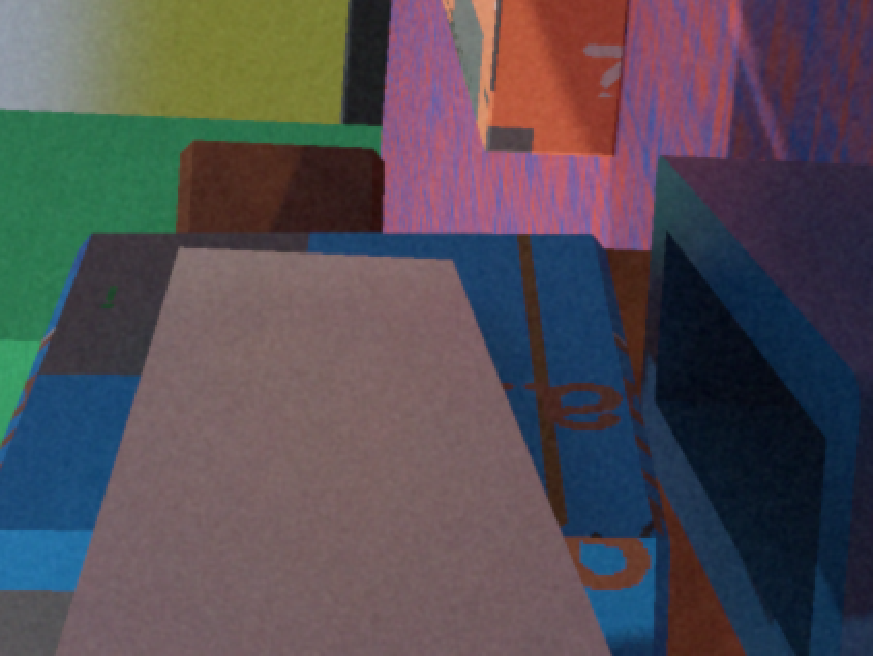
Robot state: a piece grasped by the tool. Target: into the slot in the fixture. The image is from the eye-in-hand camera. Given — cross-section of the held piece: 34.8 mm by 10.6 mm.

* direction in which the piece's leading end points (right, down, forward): [1.00, -0.01, -0.07]
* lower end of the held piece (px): (631, 445)
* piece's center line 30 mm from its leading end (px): (117, 440)
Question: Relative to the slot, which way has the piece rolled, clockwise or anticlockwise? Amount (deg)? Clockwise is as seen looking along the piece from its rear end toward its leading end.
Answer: clockwise, 9°
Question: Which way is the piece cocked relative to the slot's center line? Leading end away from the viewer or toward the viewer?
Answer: toward
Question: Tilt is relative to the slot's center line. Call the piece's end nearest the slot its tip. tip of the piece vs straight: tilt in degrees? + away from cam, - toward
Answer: -5°
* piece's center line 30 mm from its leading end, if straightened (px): (113, 422)
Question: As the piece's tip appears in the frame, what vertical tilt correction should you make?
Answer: Tip tilted down
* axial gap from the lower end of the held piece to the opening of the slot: 4 mm
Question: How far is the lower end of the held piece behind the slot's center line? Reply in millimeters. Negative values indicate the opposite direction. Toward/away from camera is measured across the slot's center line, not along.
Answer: 7
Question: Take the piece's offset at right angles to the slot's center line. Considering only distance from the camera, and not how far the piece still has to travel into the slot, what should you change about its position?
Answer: Move it closer to the camera
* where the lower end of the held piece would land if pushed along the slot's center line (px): (695, 448)
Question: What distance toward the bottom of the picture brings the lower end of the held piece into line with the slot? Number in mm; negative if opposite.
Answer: -2
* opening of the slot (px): (725, 416)
